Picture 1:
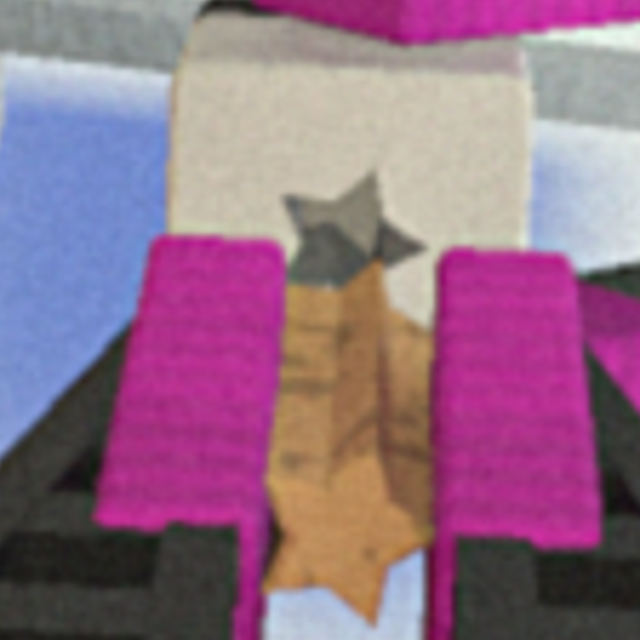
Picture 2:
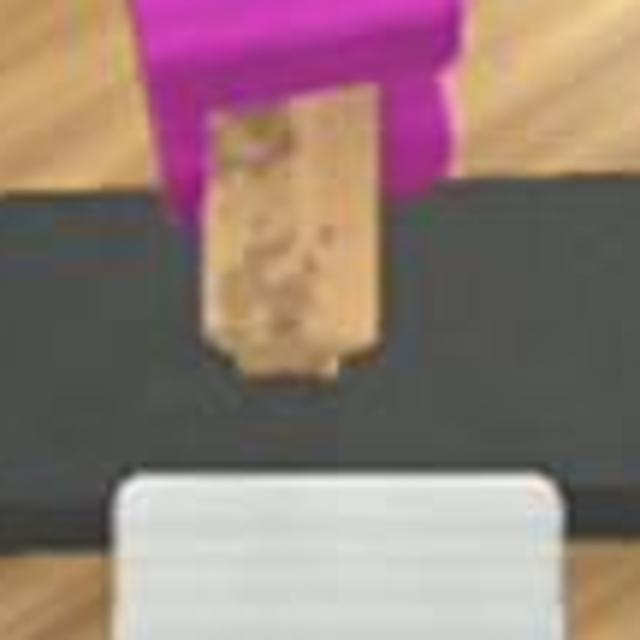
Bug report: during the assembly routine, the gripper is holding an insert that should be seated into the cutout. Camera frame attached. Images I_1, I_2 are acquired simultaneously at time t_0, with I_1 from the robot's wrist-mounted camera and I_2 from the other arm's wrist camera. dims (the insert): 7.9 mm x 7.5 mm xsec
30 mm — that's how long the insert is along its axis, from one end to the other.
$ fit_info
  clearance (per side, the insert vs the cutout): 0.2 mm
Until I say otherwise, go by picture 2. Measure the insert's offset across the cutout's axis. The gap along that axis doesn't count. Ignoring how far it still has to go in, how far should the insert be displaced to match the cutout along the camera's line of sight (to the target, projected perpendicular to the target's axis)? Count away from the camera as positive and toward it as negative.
+0.7 mm

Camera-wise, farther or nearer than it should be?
Nearer

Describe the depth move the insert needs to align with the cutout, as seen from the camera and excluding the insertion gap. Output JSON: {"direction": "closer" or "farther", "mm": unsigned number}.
{"direction": "farther", "mm": 0.7}

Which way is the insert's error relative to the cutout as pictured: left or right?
Left

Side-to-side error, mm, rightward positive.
-2.2 mm
